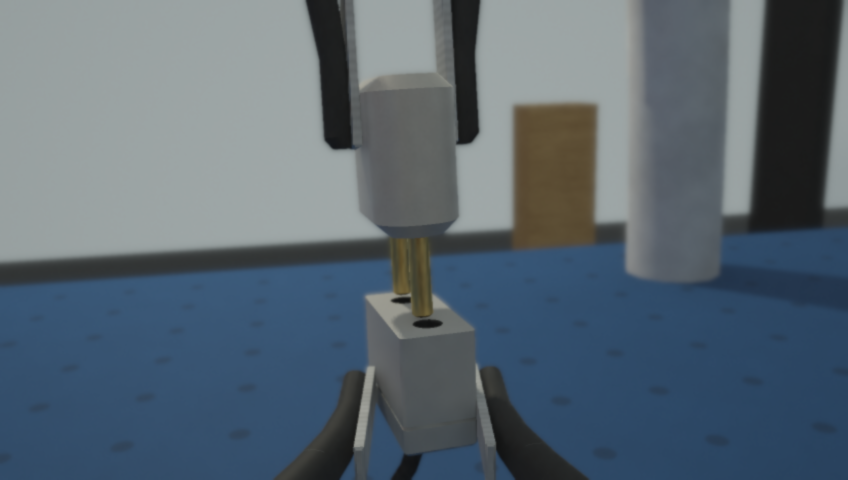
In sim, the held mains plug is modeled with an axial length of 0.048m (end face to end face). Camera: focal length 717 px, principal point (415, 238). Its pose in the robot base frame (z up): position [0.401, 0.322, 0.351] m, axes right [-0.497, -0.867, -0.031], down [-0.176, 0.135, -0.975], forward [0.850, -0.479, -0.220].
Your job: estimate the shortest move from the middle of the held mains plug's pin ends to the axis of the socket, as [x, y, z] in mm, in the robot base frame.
[-2.1, 0.5, 0.1]
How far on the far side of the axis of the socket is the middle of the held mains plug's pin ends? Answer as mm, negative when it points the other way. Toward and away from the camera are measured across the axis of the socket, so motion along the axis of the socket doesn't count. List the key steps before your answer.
Leading end at (412, 303), socket at (415, 311)
Gap along the axis ≈ 1.1 mm
Pushed straight in, it lands at (412, 308)
Its miss has a component of 2.7 px away from the camera
Scale that way ≈ 1.31 px/mm
Offset = 2.7 / 1.31 = 2.1 mm
Answer: 2.1
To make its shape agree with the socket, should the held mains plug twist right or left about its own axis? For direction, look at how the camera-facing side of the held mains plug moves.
Right
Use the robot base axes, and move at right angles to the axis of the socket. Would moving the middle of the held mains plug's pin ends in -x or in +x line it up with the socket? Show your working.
Move right ≈ 0.6 mm, along [-0.49, -0.87, 0.01]
Move away from the camera ≈ -2.1 mm, along [0.87, -0.48, -0.04]
x: 0.6 × -0.49 + -2.1 × 0.87 = -2.1 mm
Answer: -x
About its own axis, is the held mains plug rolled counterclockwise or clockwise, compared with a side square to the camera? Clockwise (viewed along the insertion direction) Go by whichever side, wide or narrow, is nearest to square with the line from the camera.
Counterclockwise
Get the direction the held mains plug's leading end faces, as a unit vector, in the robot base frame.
[-0.05, -0.01, -1.00]
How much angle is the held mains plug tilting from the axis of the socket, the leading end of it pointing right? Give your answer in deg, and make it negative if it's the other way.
1
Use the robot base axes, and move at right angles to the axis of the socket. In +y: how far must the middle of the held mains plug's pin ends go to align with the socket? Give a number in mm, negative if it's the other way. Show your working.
Move right ≈ 0.6 mm, along [-0.49, -0.87, 0.01]
Move away from the camera ≈ -2.1 mm, along [0.87, -0.48, -0.04]
y: 0.6 × -0.87 + -2.1 × -0.48 = 0.5 mm
Answer: 0.5
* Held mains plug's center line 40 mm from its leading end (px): (399, 115)
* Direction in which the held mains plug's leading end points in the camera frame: [0.06, 0.98, 0.18]
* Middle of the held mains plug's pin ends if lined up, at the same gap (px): (414, 306)
